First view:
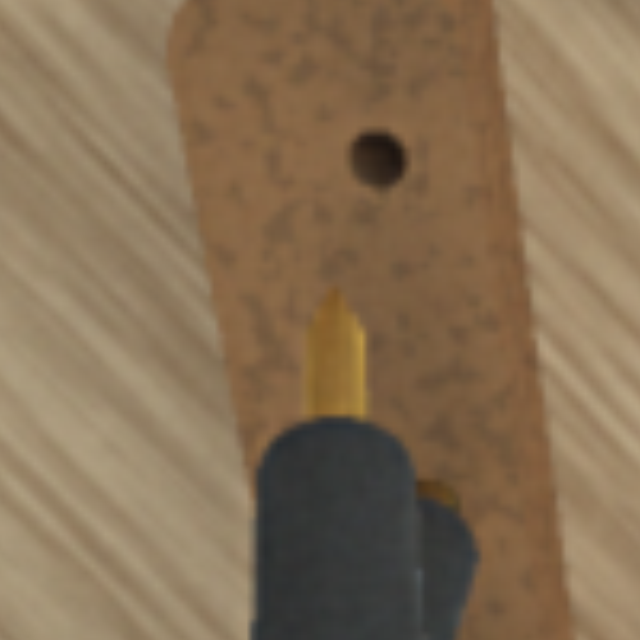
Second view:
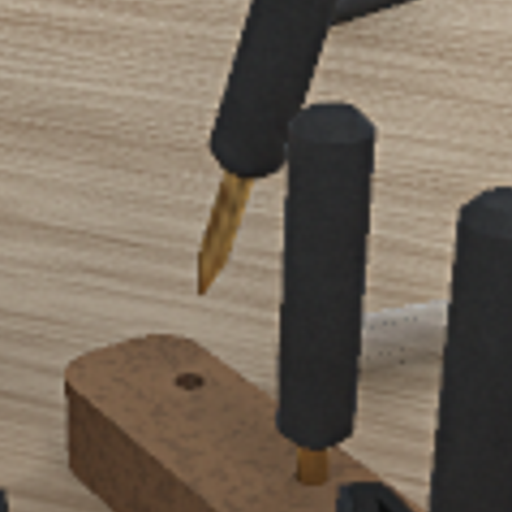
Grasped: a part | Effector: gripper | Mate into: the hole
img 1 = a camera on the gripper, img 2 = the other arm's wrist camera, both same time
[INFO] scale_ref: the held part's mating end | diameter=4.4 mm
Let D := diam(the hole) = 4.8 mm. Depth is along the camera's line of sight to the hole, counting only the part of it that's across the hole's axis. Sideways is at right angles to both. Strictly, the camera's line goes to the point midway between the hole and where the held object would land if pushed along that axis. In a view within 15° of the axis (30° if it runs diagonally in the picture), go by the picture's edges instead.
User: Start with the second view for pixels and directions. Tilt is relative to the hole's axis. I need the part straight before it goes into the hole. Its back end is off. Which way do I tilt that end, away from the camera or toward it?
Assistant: Away from the camera.

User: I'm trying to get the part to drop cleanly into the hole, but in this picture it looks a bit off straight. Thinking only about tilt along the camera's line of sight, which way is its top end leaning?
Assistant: Toward the camera

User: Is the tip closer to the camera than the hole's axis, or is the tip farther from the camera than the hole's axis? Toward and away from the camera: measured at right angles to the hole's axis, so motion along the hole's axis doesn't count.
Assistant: closer

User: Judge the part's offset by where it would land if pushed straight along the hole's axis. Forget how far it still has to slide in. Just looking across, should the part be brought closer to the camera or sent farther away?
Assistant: farther away

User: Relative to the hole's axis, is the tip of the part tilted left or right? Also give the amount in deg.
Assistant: left, 15°

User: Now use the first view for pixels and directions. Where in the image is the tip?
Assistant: (333, 289)

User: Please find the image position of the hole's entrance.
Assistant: (377, 159)

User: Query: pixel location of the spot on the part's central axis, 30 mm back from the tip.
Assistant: (336, 547)

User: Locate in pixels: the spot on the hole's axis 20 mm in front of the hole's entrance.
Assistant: (325, 256)

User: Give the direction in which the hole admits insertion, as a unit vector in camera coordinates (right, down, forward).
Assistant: [0.18, -0.49, 0.85]

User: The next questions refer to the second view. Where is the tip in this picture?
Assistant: (200, 295)

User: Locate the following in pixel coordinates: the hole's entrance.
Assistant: (189, 381)

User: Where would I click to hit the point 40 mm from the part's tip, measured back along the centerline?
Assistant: (283, 37)

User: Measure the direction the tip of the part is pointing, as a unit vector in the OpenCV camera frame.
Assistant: [-0.27, 0.78, 0.57]

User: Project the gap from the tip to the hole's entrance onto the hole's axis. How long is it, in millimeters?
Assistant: 16.4 mm

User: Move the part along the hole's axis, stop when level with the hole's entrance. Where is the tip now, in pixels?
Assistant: (199, 394)

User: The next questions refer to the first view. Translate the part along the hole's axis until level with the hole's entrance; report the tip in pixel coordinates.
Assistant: (375, 208)

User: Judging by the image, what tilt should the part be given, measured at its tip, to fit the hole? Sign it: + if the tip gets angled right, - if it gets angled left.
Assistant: 15°
